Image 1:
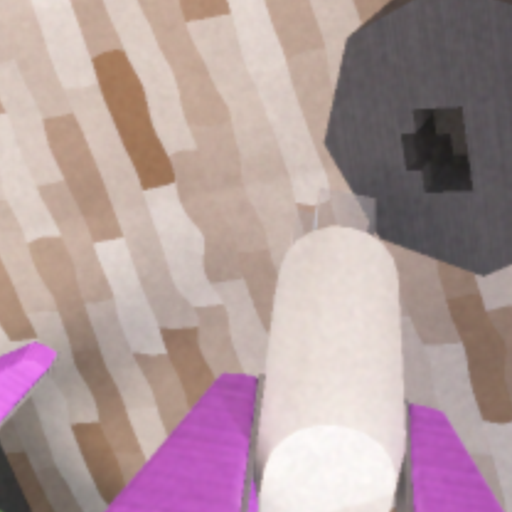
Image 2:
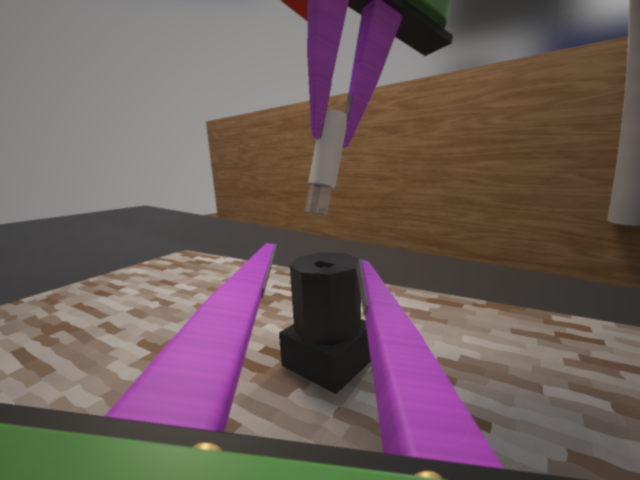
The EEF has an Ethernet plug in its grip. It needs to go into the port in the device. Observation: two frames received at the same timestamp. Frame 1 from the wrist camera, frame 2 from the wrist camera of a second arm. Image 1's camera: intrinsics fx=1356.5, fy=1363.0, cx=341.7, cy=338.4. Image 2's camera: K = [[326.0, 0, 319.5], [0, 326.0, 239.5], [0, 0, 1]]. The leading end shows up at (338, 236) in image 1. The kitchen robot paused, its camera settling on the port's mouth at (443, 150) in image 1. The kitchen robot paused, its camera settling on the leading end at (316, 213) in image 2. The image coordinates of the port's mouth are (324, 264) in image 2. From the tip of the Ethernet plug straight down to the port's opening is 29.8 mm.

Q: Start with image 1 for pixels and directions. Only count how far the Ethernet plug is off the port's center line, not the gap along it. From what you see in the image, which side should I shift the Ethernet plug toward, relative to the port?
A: The right
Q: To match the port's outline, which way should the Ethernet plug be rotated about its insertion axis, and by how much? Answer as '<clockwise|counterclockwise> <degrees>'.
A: counterclockwise 21
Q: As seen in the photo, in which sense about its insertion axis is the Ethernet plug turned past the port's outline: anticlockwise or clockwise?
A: clockwise
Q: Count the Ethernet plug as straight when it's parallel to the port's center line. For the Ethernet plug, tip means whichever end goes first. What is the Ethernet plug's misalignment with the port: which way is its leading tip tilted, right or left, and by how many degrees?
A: Left, 19 degrees
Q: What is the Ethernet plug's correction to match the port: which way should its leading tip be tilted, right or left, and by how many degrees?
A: Right, 19 degrees
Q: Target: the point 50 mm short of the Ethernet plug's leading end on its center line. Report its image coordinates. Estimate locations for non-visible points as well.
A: (328, 466)
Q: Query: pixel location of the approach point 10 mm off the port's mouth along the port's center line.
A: (422, 177)
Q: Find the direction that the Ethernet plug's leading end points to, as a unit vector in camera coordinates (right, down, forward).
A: [0.02, -0.47, 0.88]
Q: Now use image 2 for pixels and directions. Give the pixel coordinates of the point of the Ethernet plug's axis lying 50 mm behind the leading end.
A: (333, 122)
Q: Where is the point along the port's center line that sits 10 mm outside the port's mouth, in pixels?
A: (323, 247)
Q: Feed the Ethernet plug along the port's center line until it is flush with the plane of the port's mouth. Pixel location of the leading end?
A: (318, 266)
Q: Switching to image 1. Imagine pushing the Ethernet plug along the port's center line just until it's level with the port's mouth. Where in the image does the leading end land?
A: (411, 149)
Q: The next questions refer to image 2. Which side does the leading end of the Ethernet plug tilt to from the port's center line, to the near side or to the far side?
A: Near side
